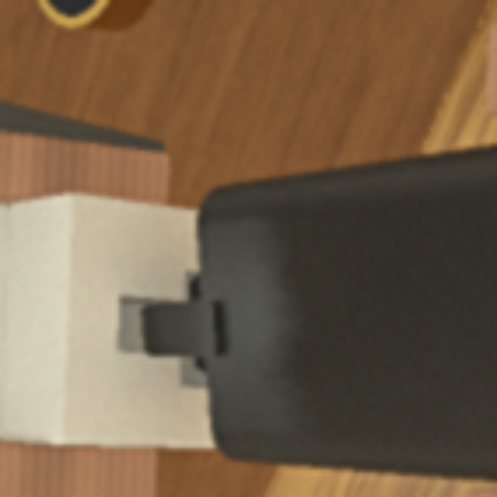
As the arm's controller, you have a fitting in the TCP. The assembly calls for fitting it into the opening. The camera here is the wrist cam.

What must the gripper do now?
Twist the fitting 8.7° clockwise, as seen from its tail end. Then guide it straight in.
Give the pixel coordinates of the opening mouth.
(165, 327)
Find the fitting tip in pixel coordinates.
(176, 326)
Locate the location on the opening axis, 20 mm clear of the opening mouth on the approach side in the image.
(288, 322)
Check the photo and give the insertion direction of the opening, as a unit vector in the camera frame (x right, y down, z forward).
[-0.56, -0.07, 0.83]
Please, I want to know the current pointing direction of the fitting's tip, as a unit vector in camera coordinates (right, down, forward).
[-0.55, -0.07, 0.83]
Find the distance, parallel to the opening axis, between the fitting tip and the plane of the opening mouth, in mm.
1.7 mm
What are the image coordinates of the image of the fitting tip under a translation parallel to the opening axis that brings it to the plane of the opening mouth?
(166, 326)
